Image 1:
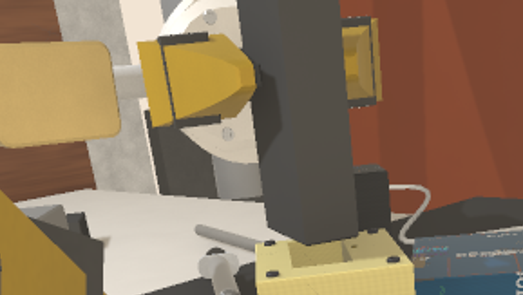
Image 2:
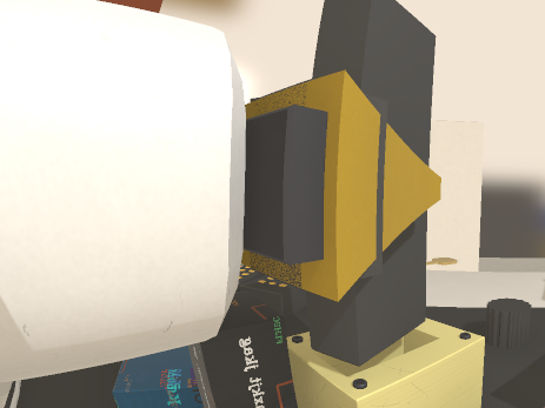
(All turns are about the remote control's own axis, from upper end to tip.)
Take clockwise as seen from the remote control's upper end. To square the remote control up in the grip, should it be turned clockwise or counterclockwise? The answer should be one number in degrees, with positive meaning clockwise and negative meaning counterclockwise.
8
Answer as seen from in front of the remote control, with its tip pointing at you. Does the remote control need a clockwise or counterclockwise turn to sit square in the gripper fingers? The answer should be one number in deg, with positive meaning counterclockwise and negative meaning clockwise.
8
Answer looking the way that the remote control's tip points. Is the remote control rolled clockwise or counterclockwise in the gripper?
Counterclockwise
